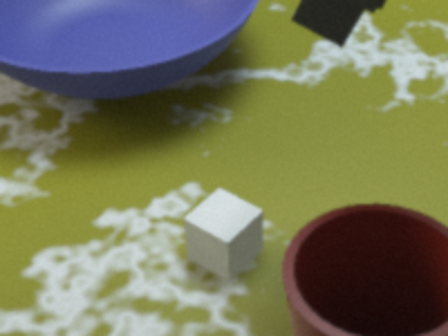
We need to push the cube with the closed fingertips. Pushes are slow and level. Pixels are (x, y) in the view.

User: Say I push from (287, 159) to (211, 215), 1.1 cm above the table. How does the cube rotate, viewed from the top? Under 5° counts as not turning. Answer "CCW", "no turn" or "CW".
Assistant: CCW
